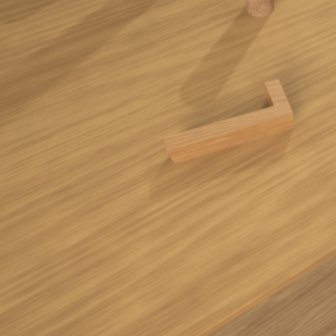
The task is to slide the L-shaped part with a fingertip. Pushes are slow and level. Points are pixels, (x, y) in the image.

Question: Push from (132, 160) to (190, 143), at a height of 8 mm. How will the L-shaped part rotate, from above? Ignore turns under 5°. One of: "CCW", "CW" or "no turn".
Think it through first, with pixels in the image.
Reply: In the image, it goes mostly right.
The center of mass is at (241, 125).
The push's line passes through the center of mass.
Pushing right, through the center of mass, slides it with almost no turn.
Answer: no turn
